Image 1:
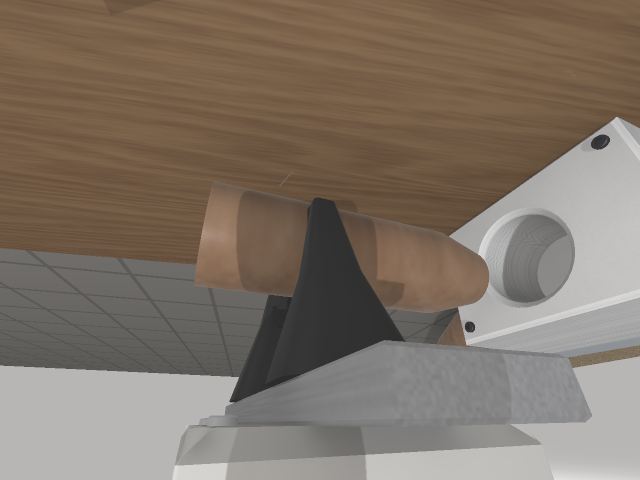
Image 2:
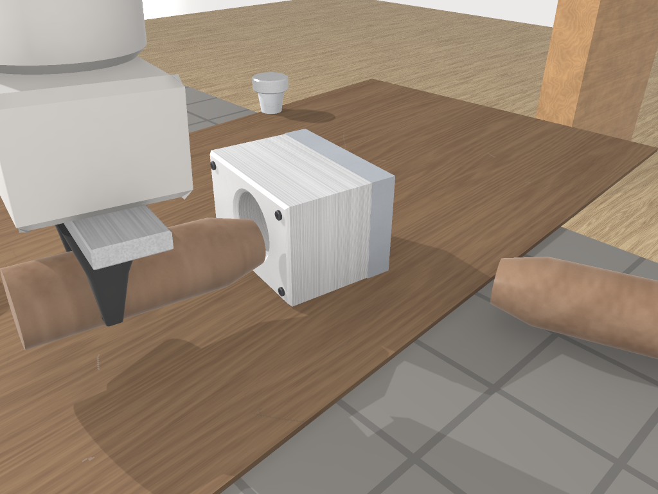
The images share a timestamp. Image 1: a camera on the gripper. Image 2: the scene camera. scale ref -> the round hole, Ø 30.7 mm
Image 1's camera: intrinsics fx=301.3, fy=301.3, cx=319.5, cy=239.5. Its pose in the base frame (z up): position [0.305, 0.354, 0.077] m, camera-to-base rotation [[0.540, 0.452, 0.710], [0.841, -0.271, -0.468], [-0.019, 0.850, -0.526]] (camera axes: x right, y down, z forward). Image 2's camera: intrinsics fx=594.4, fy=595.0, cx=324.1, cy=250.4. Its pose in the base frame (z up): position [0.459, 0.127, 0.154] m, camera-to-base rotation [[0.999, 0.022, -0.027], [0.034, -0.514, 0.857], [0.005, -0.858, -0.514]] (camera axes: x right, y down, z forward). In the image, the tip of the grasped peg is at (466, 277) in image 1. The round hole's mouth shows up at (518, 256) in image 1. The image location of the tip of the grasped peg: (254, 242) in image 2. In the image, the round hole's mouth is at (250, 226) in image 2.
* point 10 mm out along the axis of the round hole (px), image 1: (496, 250)
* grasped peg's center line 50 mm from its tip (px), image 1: (346, 257)
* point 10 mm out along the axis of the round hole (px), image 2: (230, 232)
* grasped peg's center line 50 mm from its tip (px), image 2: (138, 274)
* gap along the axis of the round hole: 0.0071 m
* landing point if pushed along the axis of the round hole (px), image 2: (268, 237)
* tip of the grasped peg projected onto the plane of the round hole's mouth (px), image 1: (481, 281)
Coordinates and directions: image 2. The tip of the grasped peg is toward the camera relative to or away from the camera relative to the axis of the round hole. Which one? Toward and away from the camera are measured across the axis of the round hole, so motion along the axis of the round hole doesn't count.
toward
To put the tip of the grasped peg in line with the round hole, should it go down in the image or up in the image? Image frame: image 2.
up
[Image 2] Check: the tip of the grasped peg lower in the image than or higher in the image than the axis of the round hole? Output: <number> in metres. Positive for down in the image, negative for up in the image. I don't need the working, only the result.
0.0072
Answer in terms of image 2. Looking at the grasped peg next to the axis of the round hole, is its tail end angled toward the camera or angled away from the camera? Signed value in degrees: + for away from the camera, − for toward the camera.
-1
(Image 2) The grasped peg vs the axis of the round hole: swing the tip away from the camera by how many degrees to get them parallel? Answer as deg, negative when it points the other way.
-1
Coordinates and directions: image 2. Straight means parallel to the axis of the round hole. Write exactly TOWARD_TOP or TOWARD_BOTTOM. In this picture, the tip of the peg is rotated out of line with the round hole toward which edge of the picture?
TOWARD_BOTTOM
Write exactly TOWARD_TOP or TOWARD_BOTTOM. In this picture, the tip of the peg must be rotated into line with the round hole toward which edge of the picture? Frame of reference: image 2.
TOWARD_TOP
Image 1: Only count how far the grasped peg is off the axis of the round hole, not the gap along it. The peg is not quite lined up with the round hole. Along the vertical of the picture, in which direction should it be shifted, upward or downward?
Upward
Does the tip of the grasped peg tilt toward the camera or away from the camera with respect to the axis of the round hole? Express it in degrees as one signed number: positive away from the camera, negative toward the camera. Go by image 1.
1
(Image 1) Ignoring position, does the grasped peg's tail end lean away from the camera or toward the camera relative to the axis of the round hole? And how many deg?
toward, 1 degree
